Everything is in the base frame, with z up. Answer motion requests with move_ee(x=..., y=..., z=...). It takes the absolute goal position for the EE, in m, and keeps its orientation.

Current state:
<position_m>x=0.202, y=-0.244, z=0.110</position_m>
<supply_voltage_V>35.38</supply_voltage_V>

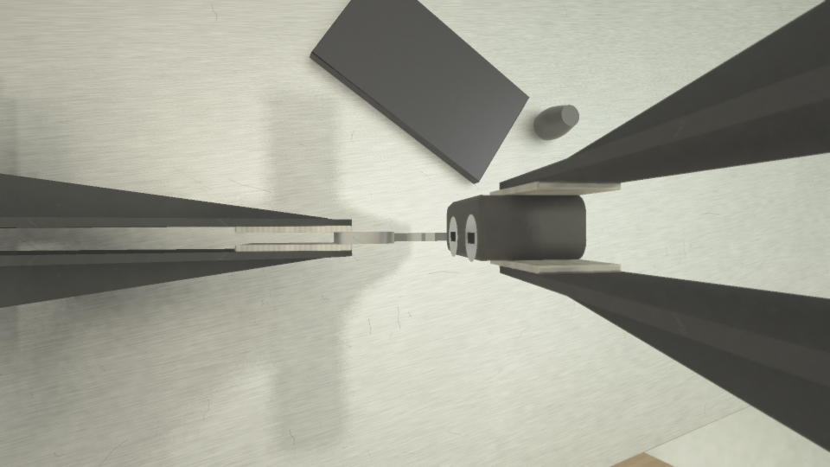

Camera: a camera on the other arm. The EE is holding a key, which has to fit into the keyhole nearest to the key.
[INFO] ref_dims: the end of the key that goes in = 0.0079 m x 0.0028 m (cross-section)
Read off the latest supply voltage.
35.38 V
